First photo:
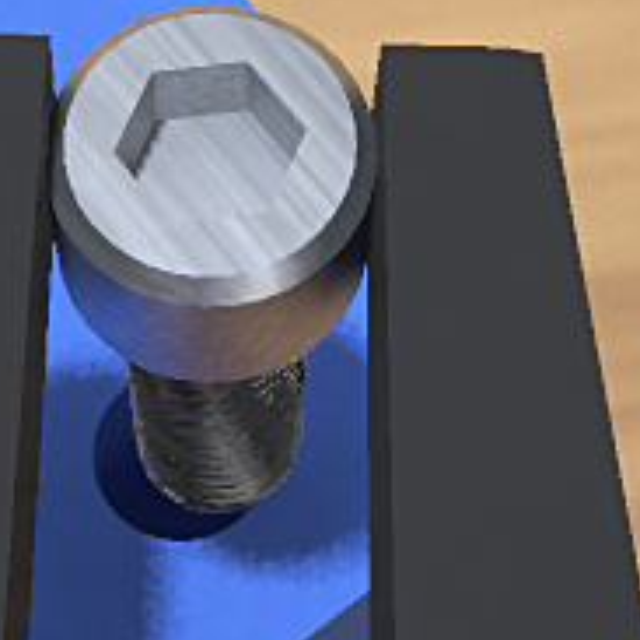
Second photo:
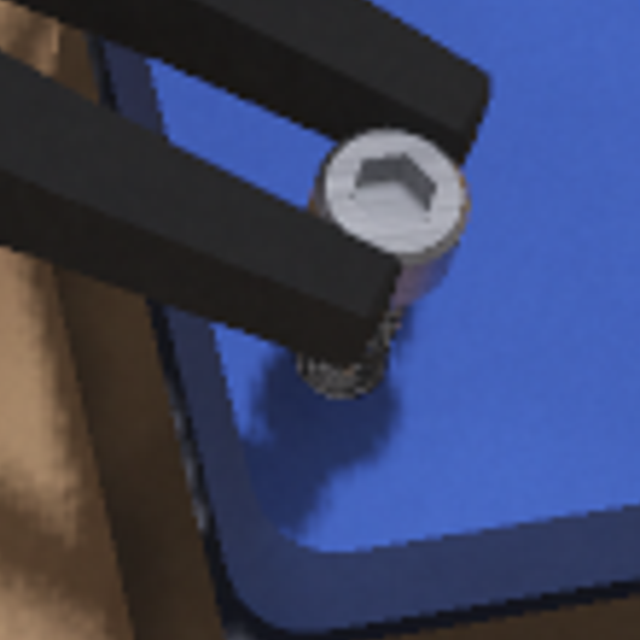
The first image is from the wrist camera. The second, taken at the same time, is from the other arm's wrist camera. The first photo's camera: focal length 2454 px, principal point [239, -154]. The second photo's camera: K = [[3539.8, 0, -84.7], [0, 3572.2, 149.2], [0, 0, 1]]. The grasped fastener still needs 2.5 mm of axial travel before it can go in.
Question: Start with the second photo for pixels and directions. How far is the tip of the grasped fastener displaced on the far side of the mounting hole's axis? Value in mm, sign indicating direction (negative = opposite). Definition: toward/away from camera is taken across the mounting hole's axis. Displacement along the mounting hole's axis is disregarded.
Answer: -1.7
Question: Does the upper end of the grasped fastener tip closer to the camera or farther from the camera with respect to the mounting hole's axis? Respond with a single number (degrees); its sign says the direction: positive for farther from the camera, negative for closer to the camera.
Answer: +1.4
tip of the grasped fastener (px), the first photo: [218, 434]
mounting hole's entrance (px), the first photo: [181, 453]
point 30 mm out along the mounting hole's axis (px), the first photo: [182, 169]
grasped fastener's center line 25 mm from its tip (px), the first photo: [211, 200]
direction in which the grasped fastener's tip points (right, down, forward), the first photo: [0.00, 0.56, 0.83]
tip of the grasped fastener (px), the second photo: [337, 358]
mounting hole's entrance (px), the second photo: [341, 354]
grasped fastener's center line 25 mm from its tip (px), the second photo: [383, 221]
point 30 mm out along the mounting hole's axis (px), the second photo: [394, 196]
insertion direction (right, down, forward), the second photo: [-0.03, 0.47, 0.88]
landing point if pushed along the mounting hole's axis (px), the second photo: [333, 370]
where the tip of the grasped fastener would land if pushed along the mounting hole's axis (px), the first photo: [217, 453]
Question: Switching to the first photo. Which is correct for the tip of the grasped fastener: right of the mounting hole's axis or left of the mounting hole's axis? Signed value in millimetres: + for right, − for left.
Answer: +1.8
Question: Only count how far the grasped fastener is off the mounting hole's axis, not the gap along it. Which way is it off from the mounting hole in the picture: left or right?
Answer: Right
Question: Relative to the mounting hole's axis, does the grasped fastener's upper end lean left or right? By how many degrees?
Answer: left, 1.4°
